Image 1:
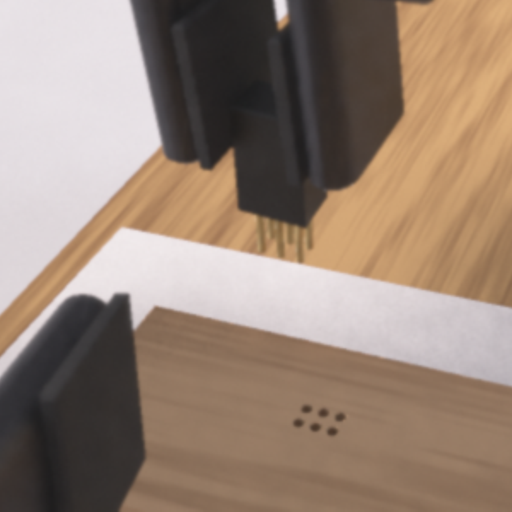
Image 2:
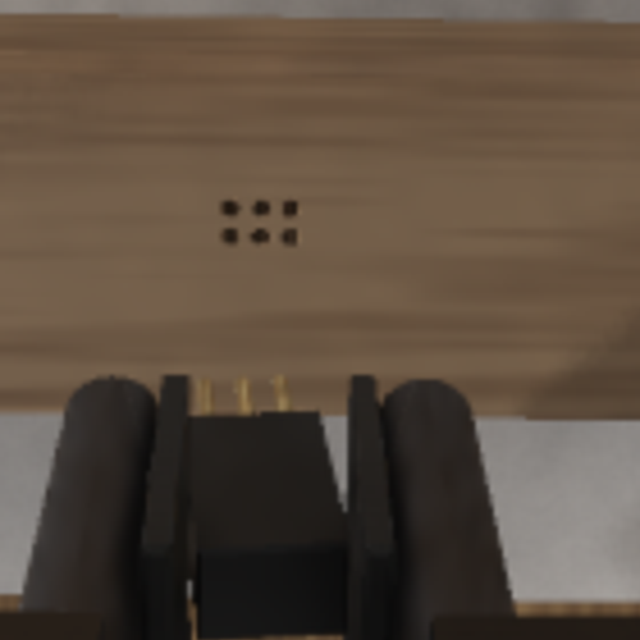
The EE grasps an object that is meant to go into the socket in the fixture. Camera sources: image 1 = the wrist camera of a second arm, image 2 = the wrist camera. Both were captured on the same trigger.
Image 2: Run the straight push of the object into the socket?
Not yet. Swing the object's rear end 6 degrees left, pivoting on its tip. Shift the object 1 mm right. Then push it straight in.

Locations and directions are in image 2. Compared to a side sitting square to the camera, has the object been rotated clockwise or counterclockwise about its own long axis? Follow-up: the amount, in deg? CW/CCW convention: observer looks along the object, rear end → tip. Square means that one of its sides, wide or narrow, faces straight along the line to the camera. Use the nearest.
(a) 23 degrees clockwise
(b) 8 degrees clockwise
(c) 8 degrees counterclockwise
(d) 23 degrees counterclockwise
b
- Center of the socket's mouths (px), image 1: [319, 419]
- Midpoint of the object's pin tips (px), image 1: [285, 248]
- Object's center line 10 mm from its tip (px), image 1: [282, 185]
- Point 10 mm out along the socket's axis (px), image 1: [311, 368]
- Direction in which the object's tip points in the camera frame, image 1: [-0.07, 0.82, 0.57]
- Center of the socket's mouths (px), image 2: [260, 223]
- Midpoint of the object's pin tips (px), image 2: [242, 399]
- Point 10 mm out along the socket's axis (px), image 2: [259, 273]
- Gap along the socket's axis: 30 mm
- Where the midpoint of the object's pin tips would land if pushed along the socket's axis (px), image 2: [249, 223]
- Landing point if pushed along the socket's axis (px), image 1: [313, 417]

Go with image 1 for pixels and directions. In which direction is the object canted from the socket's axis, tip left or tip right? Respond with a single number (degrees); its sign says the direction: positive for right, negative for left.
-5
